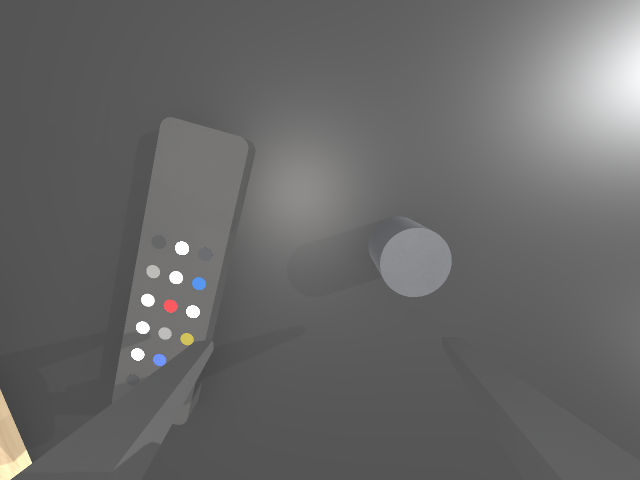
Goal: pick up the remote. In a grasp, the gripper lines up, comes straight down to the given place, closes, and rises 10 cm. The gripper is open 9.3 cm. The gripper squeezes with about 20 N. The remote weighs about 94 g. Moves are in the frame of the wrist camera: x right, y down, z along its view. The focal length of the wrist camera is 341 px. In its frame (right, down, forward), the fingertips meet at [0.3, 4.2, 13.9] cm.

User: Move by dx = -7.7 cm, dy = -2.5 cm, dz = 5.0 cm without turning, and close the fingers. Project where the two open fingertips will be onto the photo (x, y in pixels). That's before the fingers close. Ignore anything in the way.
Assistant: [102, 271] and [269, 268]

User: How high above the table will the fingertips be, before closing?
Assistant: 0.3 cm

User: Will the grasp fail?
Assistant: No.

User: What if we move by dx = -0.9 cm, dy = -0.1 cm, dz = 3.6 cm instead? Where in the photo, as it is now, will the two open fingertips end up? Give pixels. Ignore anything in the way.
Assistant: [217, 321] and [398, 318]

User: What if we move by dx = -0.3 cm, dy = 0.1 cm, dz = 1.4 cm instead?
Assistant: [217, 337] and [424, 334]

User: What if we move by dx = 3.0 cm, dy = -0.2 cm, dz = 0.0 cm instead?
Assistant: [286, 340] and [515, 337]

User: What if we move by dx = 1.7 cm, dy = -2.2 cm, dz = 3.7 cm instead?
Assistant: [267, 279] and [448, 276]

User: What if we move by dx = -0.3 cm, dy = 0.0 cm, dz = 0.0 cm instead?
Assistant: [207, 344] and [435, 341]

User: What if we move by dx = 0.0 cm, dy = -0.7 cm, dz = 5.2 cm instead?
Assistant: [242, 304] and [408, 301]

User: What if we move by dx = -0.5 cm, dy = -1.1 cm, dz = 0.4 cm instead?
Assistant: [205, 314] and [427, 311]
